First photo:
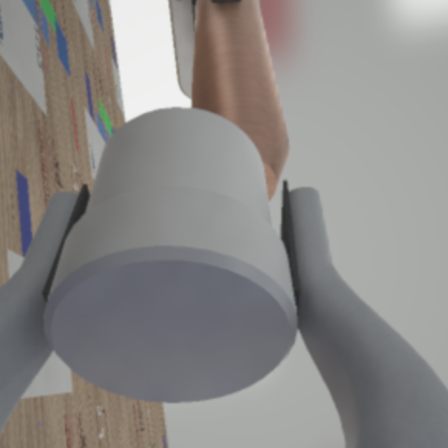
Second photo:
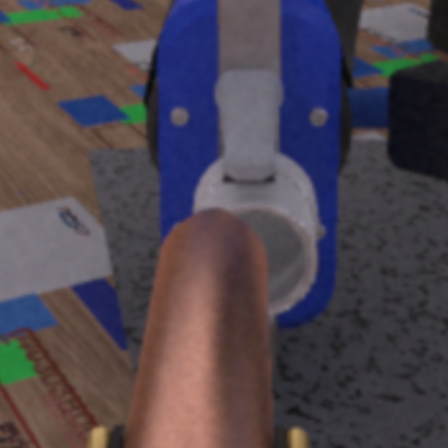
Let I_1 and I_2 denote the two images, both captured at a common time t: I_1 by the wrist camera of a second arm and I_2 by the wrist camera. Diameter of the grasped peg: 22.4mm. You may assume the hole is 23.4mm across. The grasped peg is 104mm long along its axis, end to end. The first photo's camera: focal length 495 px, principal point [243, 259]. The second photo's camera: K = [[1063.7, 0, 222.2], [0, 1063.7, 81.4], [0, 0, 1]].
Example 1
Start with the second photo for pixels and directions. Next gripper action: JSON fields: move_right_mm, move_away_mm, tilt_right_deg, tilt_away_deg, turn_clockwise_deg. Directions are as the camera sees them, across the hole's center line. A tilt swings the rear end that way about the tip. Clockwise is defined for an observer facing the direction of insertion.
{"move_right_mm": 9.3, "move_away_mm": 10.5, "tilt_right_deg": 0, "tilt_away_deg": 0, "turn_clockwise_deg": 0}
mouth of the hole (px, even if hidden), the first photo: [183, 181]
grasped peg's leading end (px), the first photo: [242, 186]
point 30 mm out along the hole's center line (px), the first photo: [187, 100]
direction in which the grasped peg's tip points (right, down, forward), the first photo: [0.05, 0.70, -0.71]
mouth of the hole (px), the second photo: [255, 262]
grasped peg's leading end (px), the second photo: [214, 237]
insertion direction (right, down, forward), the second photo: [0.02, -0.27, 0.96]
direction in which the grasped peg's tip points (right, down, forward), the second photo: [0.02, -0.27, 0.96]
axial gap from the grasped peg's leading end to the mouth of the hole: 10.0 mm
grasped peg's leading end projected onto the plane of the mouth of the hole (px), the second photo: [216, 218]
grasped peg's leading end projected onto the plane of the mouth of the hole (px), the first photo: [244, 218]
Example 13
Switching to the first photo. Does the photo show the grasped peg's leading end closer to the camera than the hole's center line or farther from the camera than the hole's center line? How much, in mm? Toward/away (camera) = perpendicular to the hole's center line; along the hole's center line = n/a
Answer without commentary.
farther, 8.6 mm
